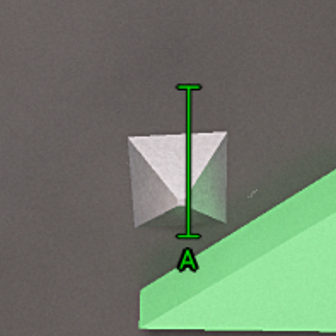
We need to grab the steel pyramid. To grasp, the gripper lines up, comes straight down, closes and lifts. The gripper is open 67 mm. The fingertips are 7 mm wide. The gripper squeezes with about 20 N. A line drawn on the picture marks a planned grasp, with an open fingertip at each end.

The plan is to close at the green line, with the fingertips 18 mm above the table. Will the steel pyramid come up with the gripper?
No.
